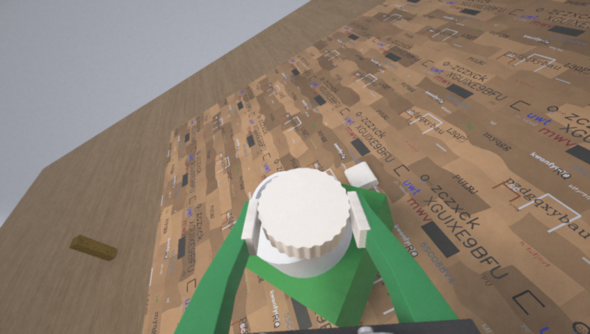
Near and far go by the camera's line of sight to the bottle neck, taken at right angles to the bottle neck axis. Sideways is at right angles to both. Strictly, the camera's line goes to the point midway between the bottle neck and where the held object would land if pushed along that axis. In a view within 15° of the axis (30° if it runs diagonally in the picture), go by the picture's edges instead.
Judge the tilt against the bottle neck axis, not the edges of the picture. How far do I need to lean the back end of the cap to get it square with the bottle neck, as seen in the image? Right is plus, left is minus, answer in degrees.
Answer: -16.4°
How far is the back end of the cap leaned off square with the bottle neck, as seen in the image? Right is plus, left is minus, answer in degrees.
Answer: 16.4°
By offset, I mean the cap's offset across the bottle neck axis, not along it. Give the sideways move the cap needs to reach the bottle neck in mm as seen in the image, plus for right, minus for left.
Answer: -5.1 mm
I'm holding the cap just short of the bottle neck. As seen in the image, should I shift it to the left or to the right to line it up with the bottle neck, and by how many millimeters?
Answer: To the left, 5.1 mm
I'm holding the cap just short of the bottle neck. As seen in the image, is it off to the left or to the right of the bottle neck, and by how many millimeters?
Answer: To the right, 5.1 mm
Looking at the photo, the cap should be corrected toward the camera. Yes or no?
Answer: No
